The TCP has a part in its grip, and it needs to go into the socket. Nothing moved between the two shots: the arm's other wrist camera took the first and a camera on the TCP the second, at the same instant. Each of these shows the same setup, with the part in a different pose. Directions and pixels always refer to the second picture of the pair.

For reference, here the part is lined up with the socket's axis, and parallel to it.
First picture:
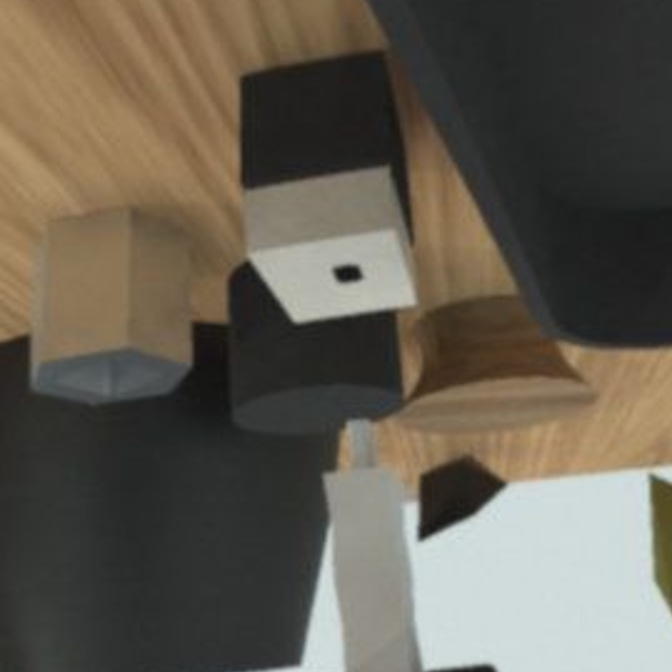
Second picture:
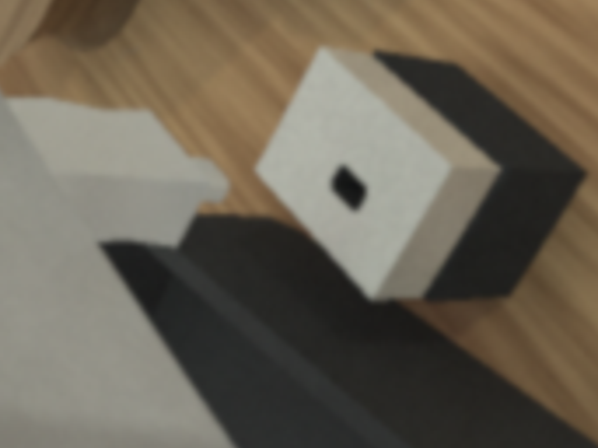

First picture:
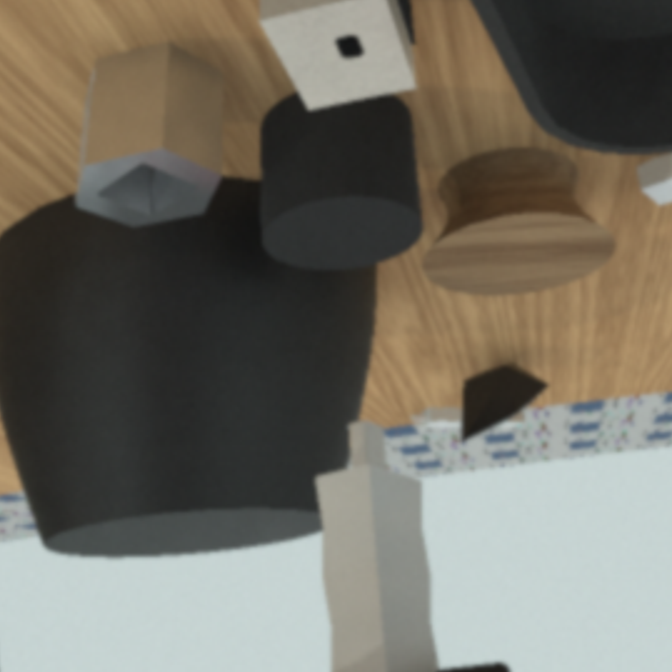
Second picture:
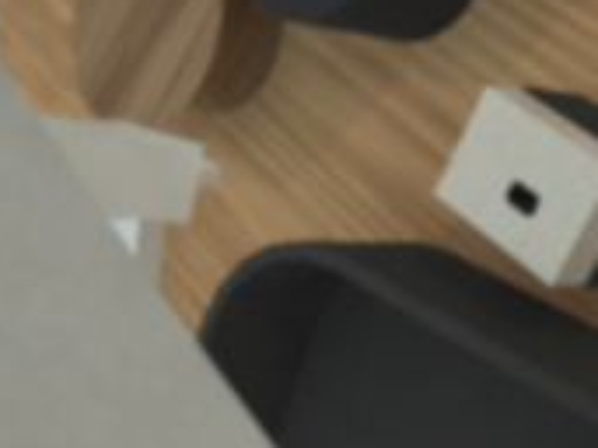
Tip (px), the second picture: (204, 172)
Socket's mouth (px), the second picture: (522, 198)

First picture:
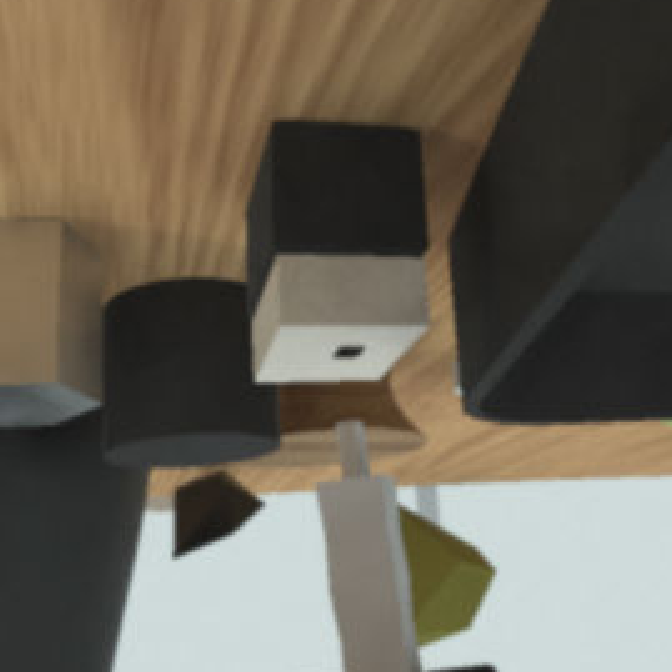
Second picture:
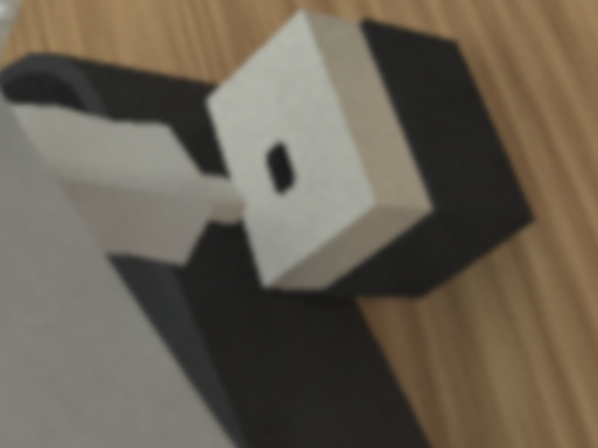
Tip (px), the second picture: (232, 200)
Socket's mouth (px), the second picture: (280, 168)

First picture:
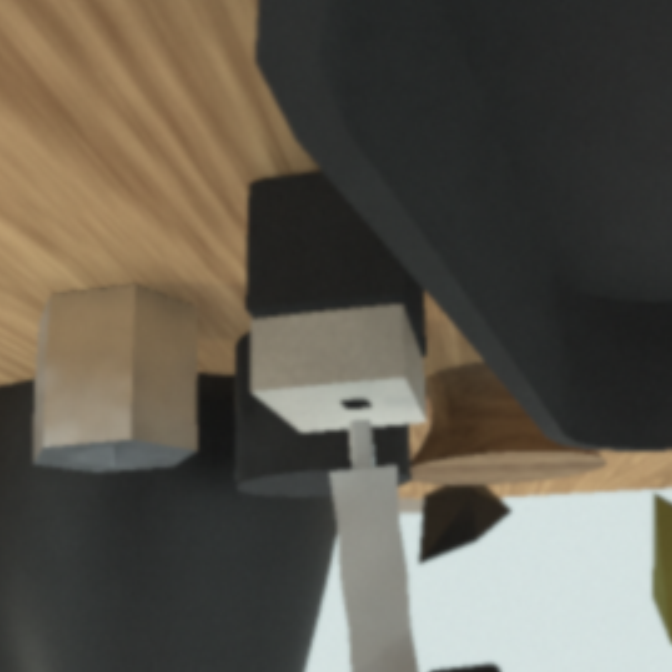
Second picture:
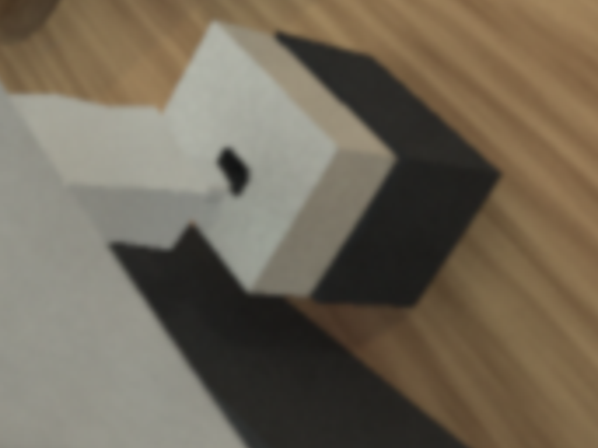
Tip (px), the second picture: (214, 180)
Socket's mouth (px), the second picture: (232, 171)

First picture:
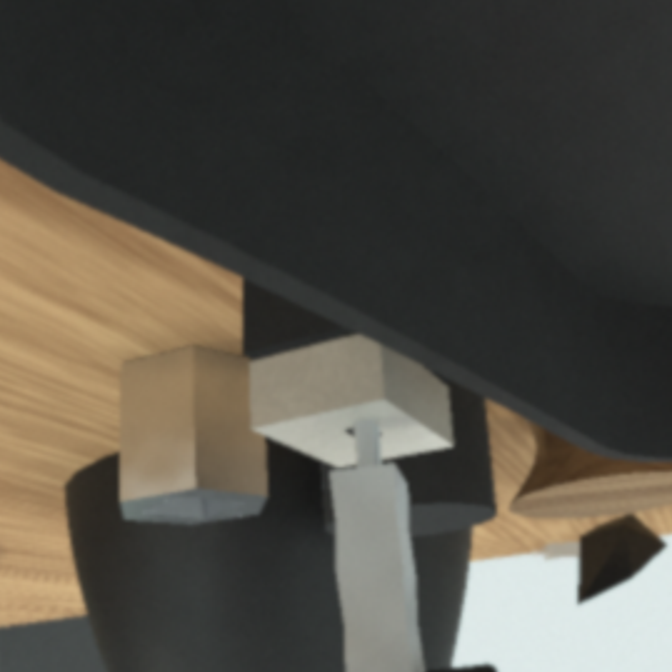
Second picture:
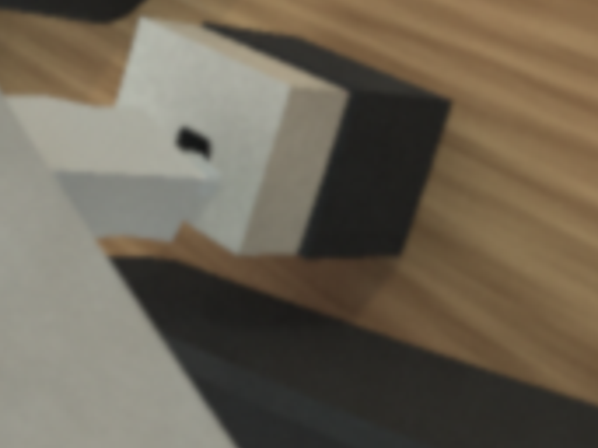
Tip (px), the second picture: (205, 174)
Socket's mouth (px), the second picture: (192, 148)
